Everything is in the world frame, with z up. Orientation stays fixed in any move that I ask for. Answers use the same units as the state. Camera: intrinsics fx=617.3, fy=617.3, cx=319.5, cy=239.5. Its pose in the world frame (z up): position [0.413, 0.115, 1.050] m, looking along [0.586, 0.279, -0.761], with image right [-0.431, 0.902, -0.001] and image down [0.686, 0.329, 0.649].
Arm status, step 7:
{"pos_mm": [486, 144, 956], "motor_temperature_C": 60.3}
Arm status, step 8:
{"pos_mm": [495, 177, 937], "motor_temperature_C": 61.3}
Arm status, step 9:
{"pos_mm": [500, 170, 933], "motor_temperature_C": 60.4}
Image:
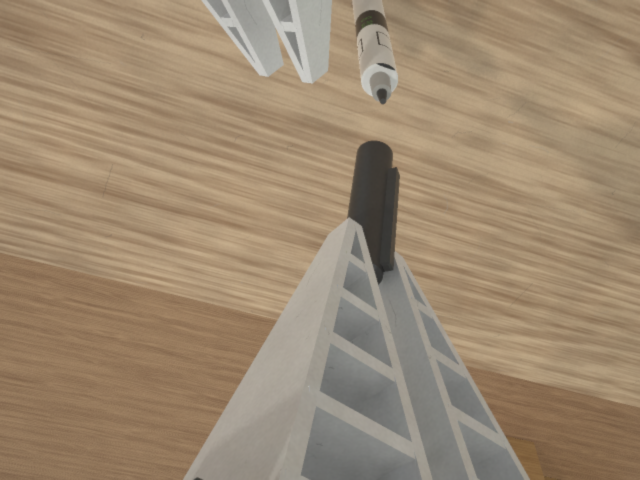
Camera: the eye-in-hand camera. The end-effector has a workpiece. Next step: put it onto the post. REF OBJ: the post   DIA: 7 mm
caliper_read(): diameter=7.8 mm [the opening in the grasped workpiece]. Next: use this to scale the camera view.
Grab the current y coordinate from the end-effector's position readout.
170
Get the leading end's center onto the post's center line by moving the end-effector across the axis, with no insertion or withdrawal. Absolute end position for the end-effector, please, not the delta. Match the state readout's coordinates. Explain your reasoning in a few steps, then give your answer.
Now at [500, 170, 933]
Move by [-5, 2, 0]
x: 500 - 5 = 495
y: 170 + 2 = 172
z: 933 + 0 = 933
=> [495, 172, 933]
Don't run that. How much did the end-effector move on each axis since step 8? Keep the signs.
[5, -7, -4]
